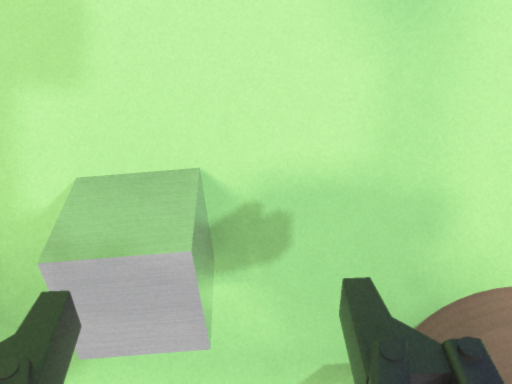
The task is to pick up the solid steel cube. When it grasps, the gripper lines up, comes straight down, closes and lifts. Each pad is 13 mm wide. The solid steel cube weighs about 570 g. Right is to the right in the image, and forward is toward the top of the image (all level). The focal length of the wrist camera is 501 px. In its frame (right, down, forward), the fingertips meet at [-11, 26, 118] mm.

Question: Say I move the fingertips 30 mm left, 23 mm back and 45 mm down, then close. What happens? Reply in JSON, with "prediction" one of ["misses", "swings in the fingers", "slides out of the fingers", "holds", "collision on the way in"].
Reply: {"prediction": "holds"}
